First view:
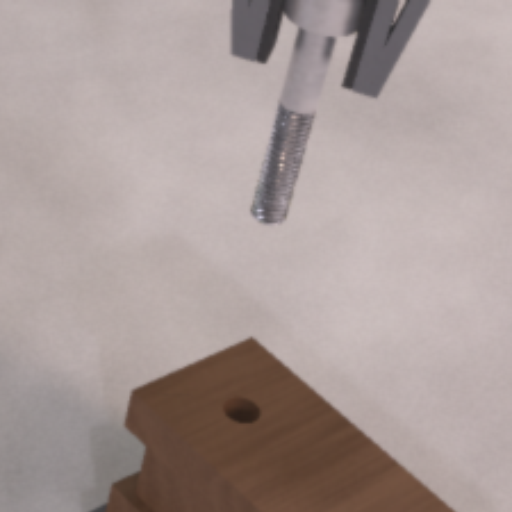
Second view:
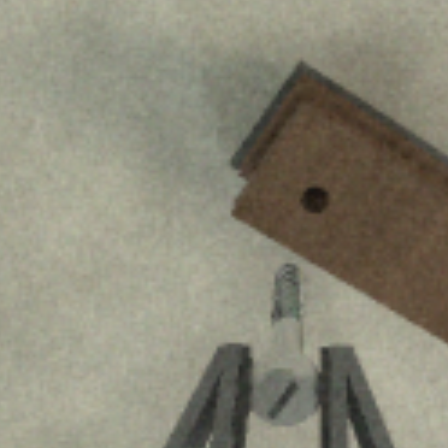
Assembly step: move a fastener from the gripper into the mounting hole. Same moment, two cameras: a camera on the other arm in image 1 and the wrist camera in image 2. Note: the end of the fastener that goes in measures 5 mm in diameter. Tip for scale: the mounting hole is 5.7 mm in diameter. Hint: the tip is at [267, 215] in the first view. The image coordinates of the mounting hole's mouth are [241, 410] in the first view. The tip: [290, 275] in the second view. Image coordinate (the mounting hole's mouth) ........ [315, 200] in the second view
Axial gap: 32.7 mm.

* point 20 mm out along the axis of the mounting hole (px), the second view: [315, 247]
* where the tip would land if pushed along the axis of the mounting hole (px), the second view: [294, 193]
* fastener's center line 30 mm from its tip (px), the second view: [284, 384]
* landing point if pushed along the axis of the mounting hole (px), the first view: [218, 396]
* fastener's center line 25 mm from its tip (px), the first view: [314, 44]
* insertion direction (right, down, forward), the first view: [-0.15, 0.66, 0.73]
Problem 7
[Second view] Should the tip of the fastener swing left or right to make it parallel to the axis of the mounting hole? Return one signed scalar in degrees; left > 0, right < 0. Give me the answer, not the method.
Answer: 0
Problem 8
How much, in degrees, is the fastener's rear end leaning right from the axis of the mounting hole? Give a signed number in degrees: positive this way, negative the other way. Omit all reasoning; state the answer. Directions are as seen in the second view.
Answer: 0
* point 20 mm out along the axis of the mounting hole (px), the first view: [272, 305]
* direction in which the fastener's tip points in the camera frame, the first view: [-0.15, 0.66, 0.73]
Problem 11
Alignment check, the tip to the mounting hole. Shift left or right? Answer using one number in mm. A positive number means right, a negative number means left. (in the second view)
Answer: 4
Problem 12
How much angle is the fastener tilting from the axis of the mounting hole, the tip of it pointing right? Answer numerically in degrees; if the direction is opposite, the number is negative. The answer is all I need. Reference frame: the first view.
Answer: 0
